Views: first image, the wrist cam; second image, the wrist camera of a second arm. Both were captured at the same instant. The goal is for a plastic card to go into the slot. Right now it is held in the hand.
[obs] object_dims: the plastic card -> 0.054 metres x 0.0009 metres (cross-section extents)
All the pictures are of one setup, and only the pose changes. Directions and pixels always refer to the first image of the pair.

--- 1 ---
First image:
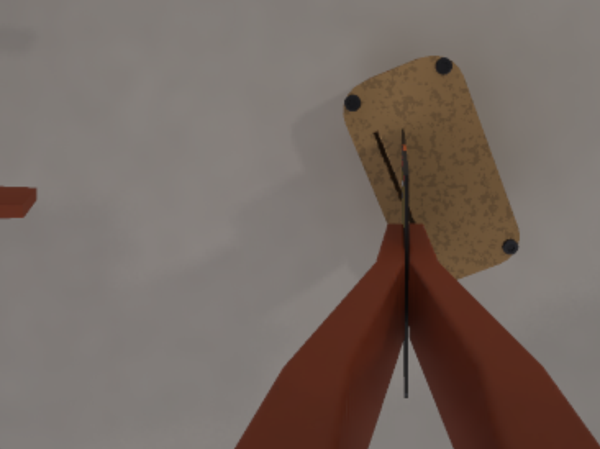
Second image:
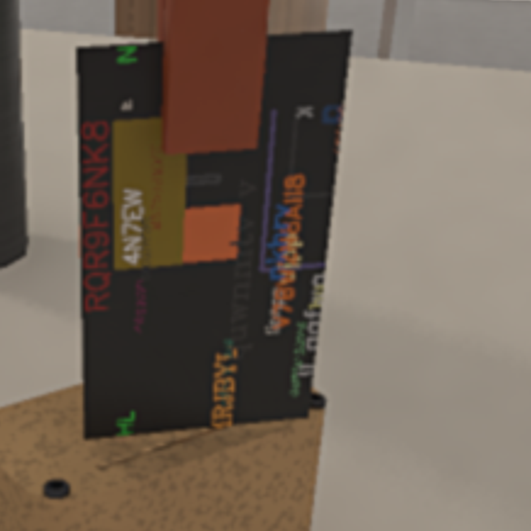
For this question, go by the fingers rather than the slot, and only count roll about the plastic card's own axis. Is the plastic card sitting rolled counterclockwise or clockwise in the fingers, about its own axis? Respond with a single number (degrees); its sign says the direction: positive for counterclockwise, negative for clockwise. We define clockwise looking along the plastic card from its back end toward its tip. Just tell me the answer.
0
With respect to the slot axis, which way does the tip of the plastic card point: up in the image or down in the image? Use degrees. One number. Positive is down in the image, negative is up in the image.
0
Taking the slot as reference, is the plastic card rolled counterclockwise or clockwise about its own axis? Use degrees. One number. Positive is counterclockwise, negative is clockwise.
-22
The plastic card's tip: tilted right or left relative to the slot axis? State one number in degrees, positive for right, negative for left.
0
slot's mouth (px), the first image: [402, 199]
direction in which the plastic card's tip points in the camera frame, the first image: [0.00, -0.24, 0.97]
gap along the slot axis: 1.6 mm

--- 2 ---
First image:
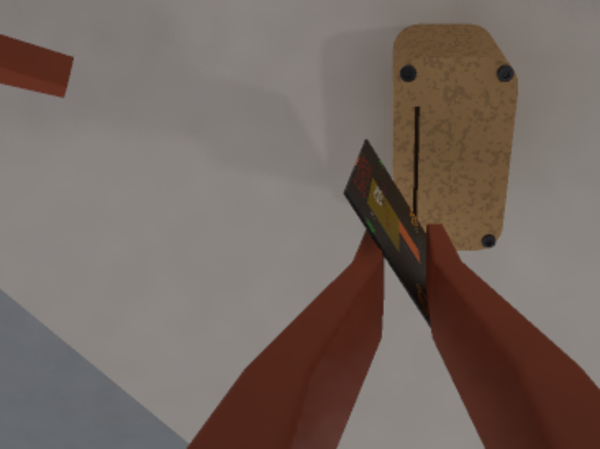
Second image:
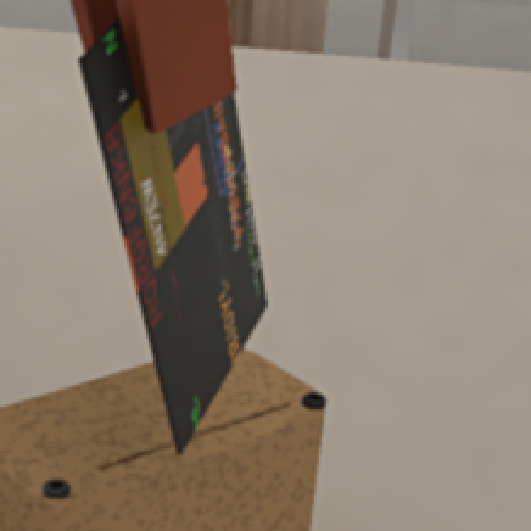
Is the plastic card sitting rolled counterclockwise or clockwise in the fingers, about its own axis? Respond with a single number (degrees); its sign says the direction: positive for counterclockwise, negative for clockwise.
31
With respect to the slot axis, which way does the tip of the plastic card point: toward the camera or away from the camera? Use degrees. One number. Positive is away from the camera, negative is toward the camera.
16
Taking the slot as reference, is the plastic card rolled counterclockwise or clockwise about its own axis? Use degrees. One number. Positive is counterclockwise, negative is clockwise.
31
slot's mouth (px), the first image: [415, 172]
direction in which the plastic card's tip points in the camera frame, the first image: [0.00, -0.24, 0.97]
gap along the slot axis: 16.5 mm

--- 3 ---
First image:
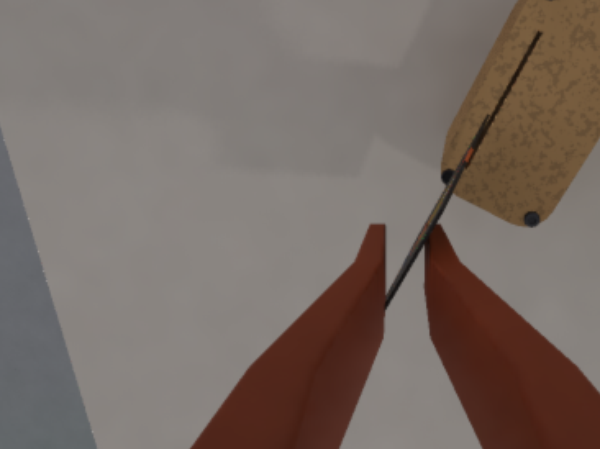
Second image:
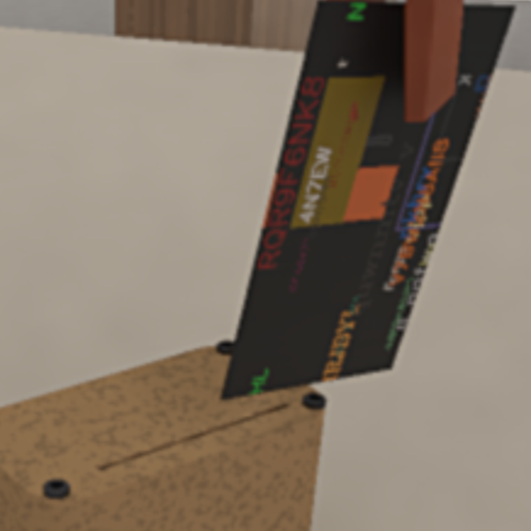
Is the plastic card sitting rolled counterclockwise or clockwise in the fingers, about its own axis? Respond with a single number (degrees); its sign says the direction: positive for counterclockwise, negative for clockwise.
-26
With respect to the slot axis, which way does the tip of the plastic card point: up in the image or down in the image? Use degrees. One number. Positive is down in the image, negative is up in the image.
-4
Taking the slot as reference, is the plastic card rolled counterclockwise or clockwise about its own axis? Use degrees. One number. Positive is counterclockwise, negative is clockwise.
-1
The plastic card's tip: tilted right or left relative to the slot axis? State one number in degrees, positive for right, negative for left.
8
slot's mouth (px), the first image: [500, 103]
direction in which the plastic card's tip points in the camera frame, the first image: [0.26, -0.36, 0.89]
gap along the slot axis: 5.6 mm

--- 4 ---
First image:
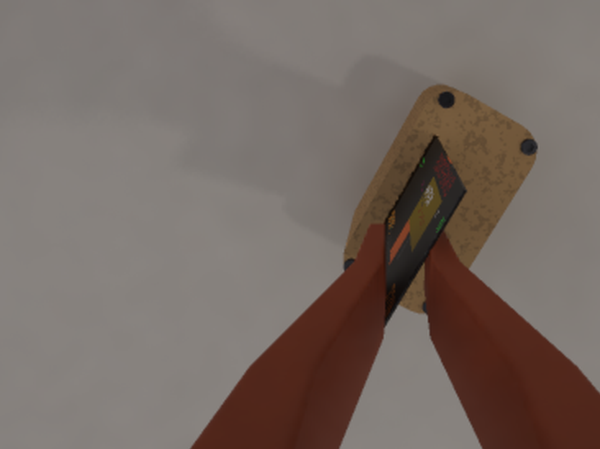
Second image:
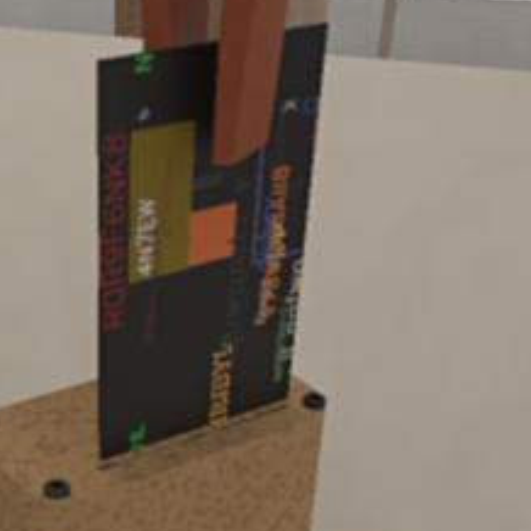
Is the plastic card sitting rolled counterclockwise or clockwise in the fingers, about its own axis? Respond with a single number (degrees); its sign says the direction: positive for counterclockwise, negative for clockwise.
-29
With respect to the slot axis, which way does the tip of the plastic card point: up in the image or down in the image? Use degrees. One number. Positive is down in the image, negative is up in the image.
0
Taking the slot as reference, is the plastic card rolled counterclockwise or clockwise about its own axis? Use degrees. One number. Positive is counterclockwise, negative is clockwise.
0
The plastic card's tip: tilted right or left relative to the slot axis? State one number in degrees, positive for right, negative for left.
0
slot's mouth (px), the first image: [400, 199]
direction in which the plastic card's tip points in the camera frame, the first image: [0.00, -0.24, 0.97]
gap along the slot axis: 1.2 mm
